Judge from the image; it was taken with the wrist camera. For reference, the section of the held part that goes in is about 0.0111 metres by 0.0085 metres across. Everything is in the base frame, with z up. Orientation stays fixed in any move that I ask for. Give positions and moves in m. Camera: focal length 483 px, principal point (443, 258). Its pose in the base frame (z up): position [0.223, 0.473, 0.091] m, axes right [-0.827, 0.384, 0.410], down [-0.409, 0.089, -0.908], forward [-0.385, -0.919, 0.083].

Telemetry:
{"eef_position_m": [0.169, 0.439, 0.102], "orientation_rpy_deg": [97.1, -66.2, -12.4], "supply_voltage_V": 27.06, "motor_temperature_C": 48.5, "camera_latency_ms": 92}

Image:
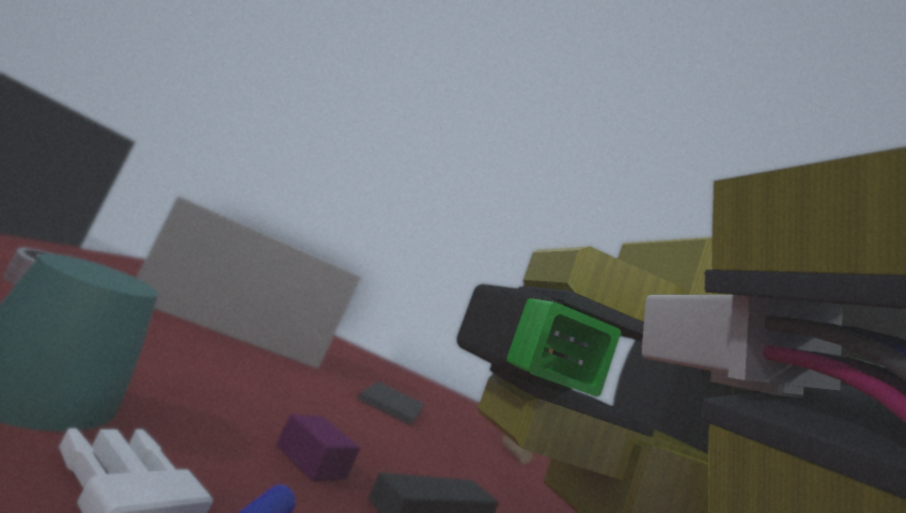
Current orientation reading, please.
[97.1, -66.2, -12.4]

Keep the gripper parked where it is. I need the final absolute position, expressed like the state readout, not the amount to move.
[0.169, 0.439, 0.102]

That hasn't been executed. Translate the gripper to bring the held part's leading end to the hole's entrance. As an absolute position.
[0.172, 0.425, 0.094]
